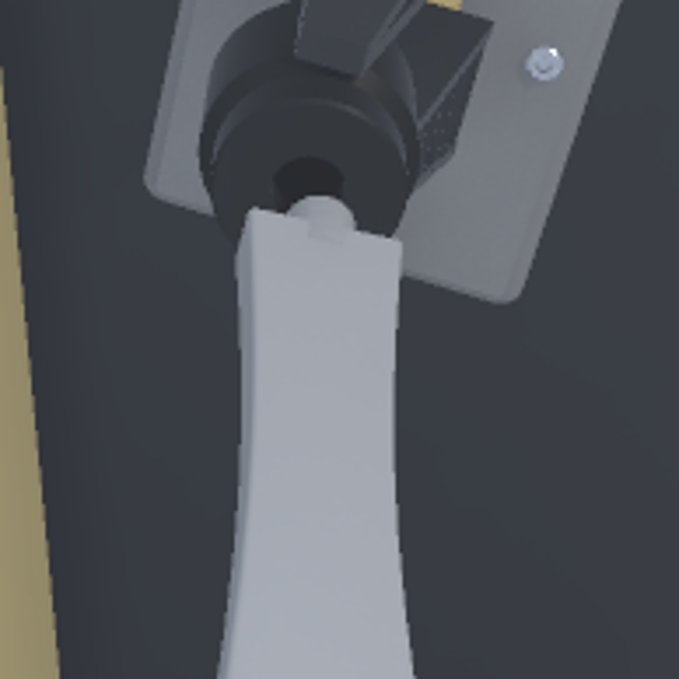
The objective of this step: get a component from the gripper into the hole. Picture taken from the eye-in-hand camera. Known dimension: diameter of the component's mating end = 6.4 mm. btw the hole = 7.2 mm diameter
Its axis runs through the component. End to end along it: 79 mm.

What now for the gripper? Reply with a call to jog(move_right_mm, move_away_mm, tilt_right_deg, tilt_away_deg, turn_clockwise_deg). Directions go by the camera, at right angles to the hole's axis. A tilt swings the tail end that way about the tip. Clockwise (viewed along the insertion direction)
jog(-1.0, 1.7, 0, 0, 0)
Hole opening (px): (308, 191)
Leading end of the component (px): (319, 226)
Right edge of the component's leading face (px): (355, 226)
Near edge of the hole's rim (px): (309, 156)
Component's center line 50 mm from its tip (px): (315, 581)
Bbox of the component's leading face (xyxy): [283, 194, 355, 257]
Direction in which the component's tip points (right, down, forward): [0.00, -0.43, 0.90]
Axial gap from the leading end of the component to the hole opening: 1.04 cm
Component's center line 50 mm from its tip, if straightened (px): (317, 581)
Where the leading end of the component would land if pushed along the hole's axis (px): (319, 175)
